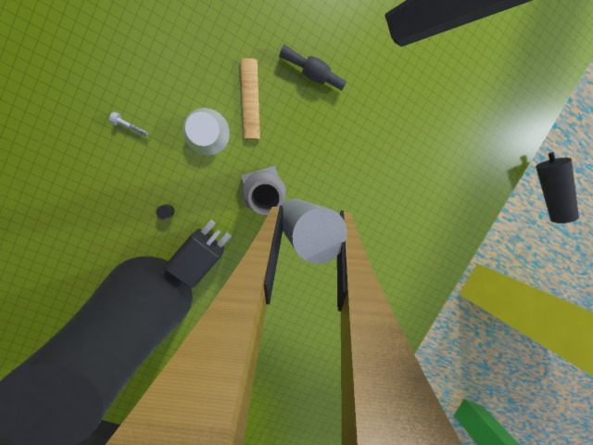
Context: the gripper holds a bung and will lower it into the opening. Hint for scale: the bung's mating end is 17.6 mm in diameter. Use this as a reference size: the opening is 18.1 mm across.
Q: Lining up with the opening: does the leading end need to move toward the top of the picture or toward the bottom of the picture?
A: Up
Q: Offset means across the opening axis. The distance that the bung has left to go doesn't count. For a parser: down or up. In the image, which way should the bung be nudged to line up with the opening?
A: up
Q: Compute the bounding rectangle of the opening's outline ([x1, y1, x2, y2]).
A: [251, 184, 279, 211]
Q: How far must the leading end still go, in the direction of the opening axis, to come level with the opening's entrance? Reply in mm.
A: Hard to tell when looking along the axis: about 37 to 56 mm. A side view would settle it.
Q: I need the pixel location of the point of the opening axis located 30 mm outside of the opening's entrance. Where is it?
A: [266, 203]
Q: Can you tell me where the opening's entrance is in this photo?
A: [265, 198]
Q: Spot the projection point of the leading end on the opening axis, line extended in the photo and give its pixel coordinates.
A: [267, 209]
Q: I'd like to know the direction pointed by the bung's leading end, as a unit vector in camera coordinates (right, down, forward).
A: [-0.24, -0.18, 0.95]
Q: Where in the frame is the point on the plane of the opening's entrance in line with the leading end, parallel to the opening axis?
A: [284, 203]
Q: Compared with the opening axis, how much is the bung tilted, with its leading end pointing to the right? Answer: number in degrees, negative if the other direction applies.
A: -6
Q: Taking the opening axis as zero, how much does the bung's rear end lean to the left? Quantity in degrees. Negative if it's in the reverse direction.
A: -6
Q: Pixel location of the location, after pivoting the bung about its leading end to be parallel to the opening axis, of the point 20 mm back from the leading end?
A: [300, 224]
